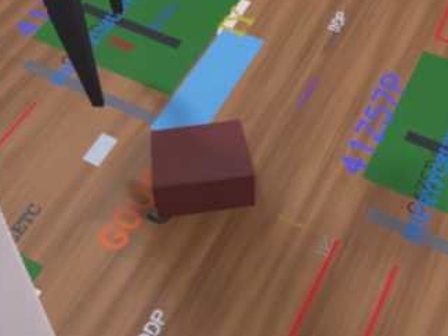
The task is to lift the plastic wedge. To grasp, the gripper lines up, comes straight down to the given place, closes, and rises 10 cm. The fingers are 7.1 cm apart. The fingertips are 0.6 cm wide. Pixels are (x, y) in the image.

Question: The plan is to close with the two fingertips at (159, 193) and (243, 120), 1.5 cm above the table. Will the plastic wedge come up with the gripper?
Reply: No.
